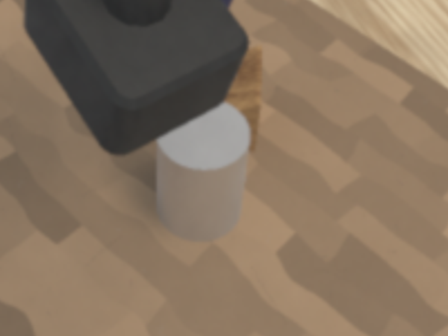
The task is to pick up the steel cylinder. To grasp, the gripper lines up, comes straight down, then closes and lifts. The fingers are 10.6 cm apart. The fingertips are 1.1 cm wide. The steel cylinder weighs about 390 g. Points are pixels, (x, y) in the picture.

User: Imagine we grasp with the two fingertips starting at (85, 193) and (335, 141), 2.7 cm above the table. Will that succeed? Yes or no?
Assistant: Yes
